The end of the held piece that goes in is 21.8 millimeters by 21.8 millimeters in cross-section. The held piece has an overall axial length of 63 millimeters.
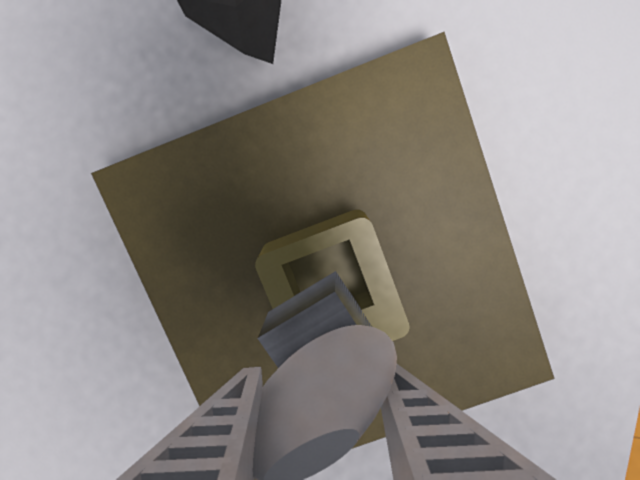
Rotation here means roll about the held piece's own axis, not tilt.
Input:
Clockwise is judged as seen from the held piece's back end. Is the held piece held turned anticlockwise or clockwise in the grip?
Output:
anticlockwise
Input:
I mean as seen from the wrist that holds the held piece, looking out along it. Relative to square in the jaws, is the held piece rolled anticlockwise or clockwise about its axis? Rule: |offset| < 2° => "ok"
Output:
anticlockwise
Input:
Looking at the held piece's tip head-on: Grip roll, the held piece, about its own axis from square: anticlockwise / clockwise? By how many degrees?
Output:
clockwise, 30.4°
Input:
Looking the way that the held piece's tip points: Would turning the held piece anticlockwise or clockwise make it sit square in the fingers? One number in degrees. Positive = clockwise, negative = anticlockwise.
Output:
30.4
